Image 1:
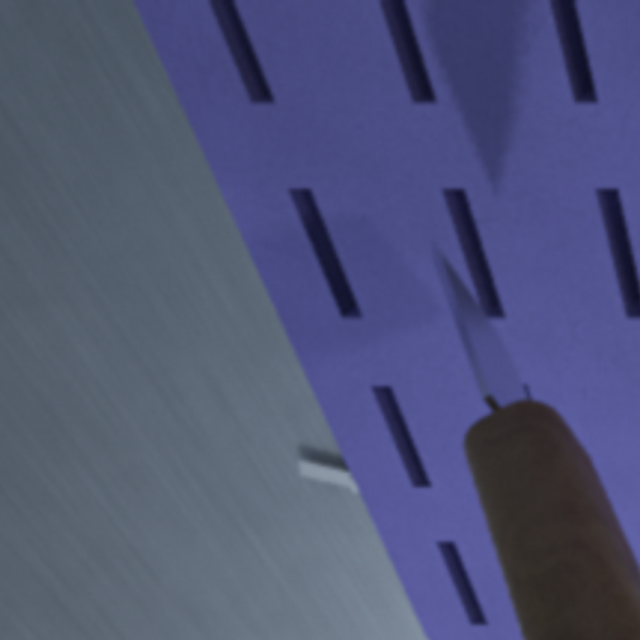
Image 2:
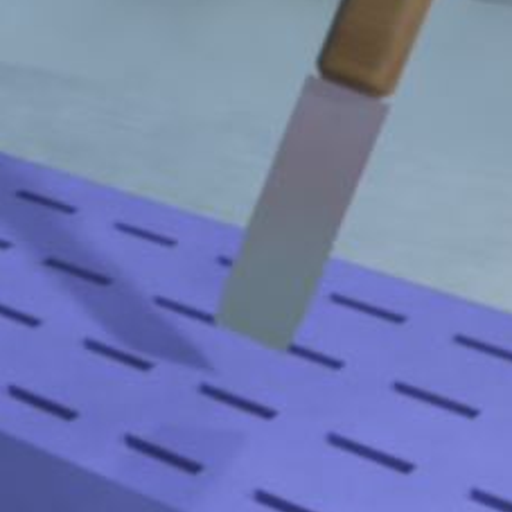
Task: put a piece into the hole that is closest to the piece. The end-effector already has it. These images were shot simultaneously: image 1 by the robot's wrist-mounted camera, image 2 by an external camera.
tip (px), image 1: [465, 289]
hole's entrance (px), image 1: [474, 256]
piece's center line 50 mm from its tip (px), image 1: [530, 457]
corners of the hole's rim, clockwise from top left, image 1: [441, 188], [464, 188], [505, 318], [484, 318]
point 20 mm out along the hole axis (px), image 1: [424, 299]
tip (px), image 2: [248, 338]
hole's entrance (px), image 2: [234, 400]
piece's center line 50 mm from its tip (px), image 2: [352, 82]
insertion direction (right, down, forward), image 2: [0.04, 0.82, 0.57]
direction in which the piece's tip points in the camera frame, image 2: [-0.34, 0.89, 0.30]
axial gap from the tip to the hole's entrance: 12.8 mm
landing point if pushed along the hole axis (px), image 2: [246, 395]
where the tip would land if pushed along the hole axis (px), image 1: [495, 262]

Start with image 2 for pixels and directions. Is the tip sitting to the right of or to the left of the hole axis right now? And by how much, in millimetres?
right, 2.4 mm

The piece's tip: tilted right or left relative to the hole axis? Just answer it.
left

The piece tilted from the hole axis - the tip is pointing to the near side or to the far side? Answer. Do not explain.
near side

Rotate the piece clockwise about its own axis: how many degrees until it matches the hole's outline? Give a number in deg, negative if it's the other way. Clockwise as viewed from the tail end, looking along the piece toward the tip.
+16

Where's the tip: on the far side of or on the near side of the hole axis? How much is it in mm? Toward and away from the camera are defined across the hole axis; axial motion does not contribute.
far side, 1.9 mm
